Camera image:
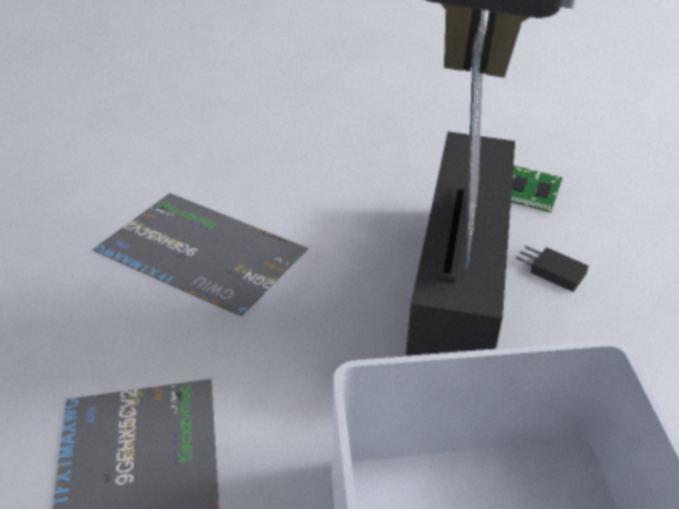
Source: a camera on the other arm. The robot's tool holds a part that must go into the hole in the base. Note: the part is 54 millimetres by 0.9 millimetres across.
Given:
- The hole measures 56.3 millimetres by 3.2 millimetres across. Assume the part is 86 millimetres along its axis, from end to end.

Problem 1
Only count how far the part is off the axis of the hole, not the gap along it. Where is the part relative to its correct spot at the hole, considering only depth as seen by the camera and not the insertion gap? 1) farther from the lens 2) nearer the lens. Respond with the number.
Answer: 2
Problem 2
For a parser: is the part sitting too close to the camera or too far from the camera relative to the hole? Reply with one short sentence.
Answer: It is too close to the camera.
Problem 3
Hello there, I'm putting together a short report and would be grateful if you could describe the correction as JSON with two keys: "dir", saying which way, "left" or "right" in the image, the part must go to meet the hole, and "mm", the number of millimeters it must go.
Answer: {"dir": "left", "mm": 6.9}
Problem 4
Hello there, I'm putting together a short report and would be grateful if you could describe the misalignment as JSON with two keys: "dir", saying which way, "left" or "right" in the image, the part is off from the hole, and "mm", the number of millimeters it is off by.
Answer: {"dir": "right", "mm": 6.9}
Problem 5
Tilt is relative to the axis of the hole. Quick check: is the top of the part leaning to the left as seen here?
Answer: Yes.
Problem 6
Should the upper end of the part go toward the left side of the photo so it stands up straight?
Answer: No
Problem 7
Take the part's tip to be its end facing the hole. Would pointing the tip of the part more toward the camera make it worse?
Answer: Yes
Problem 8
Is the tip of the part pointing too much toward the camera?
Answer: Yes
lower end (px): (471, 226)
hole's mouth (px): (454, 228)
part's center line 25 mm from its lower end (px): (474, 173)
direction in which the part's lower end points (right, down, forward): [0.01, 0.82, 0.57]
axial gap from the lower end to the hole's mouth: 4.7 mm
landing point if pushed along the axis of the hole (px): (470, 236)
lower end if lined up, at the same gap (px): (455, 219)
